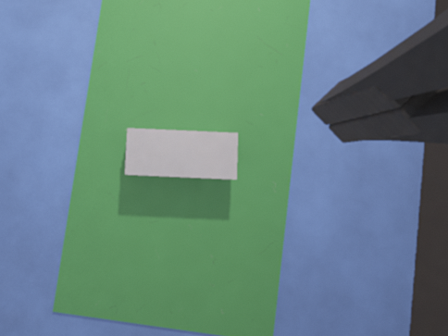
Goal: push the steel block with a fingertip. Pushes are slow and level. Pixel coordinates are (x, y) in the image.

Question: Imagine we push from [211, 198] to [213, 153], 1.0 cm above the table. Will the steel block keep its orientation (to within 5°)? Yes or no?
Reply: No
